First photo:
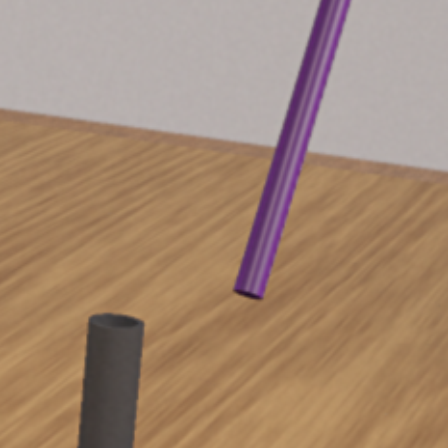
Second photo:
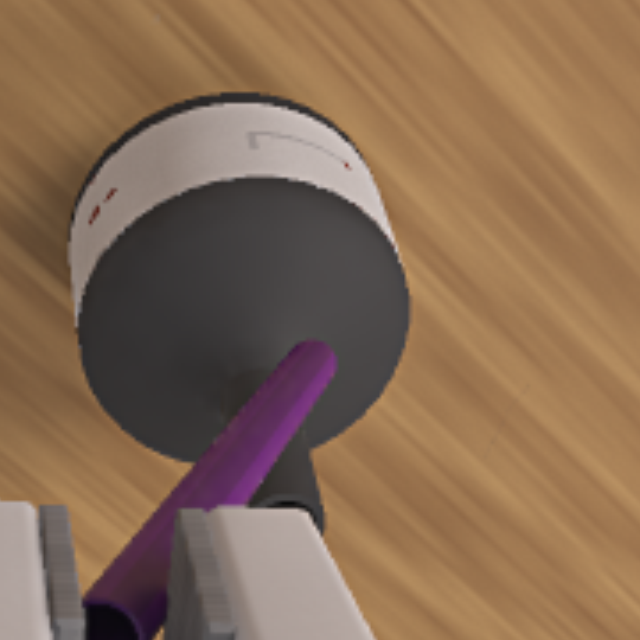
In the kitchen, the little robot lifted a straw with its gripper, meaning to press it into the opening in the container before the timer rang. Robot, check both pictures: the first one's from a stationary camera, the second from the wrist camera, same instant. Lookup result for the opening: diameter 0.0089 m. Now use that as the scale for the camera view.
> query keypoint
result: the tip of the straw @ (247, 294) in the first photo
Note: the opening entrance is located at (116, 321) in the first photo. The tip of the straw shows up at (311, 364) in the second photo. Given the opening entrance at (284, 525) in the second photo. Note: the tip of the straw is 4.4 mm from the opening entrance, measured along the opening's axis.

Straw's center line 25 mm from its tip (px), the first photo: (280, 185)
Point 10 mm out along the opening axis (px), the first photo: (120, 274)
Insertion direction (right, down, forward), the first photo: [-0.05, 0.97, 0.22]
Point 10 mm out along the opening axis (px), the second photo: (294, 570)
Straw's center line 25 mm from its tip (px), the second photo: (284, 399)
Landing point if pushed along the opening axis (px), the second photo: (306, 345)
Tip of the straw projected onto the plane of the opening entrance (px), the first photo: (245, 314)
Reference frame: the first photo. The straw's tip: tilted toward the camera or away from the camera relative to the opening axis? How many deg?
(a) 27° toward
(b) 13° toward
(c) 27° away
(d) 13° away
a
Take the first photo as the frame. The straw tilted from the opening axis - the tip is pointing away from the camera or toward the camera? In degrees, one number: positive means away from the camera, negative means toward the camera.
-27
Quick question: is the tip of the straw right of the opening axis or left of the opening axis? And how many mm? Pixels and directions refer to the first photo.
26.3 mm right
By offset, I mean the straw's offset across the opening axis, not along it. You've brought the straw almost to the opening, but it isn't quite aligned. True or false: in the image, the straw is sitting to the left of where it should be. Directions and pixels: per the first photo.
False
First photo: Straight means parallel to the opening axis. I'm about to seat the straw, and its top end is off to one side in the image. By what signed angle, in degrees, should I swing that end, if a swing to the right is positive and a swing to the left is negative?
-11°
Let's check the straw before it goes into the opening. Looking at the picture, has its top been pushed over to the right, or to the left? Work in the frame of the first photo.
Right
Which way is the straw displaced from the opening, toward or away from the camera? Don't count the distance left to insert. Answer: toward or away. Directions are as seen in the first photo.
away
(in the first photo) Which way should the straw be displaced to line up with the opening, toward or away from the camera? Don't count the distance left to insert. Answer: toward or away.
toward
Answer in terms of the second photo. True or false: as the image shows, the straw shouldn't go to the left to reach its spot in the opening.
False
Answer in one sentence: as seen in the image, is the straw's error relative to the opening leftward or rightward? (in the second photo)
Its error is rightward.
